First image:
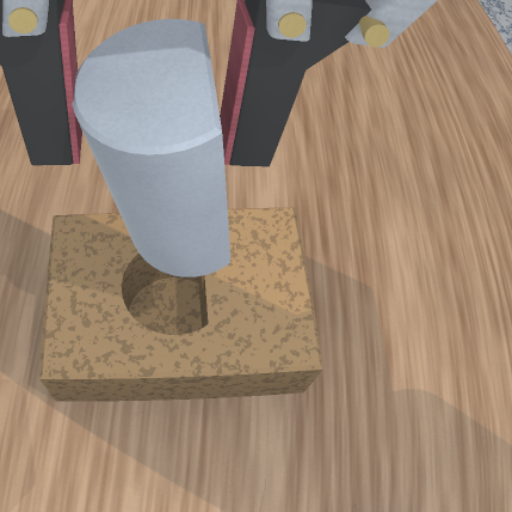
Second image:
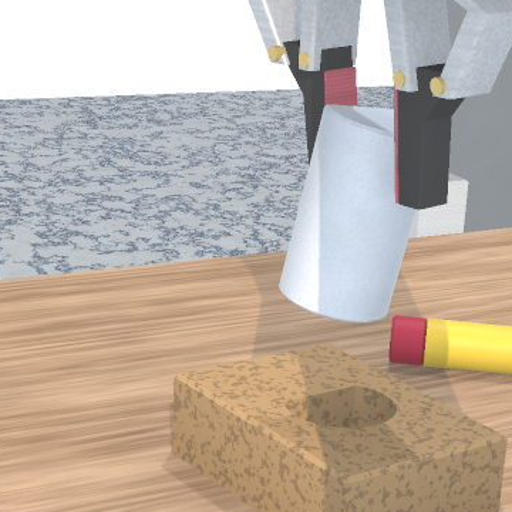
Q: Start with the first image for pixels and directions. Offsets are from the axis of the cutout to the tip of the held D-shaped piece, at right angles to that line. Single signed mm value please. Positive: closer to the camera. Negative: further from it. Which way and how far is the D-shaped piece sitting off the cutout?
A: -2.8
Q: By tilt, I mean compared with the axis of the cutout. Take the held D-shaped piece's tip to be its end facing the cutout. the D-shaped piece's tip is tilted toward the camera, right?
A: no
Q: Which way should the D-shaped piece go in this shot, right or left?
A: It should go left.
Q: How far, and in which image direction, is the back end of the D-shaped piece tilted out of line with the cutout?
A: 7° to the left
